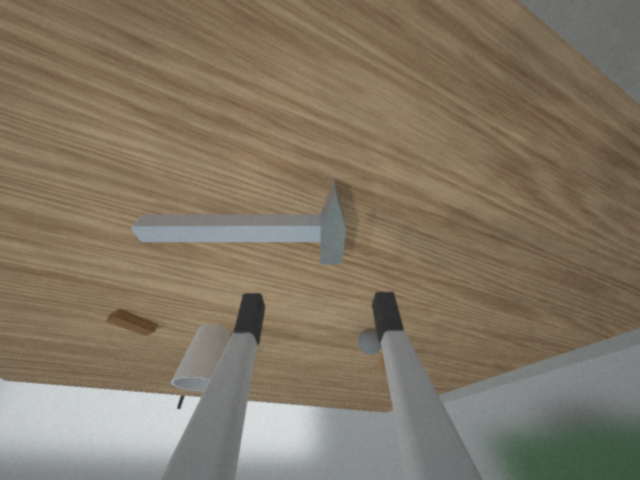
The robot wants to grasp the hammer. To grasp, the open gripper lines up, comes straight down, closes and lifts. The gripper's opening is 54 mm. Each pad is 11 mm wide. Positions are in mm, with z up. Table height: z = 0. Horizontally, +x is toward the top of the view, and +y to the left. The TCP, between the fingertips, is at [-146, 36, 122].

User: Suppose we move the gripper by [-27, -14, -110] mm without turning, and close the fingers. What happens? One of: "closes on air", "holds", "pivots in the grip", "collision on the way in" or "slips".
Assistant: holds

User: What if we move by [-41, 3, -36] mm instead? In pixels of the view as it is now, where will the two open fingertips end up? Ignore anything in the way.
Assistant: [276, 287] and [351, 286]

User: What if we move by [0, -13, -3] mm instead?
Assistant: [290, 294] and [396, 292]

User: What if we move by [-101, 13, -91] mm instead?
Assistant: [279, 275] and [331, 274]

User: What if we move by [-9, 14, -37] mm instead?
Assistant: [253, 255] and [339, 254]

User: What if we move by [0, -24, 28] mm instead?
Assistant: [311, 359] and [441, 357]

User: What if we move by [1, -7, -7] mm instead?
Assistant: [280, 287] and [385, 286]

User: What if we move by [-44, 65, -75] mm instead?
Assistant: [208, 249] and [272, 249]

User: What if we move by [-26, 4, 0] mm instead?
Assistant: [264, 324] and [358, 323]
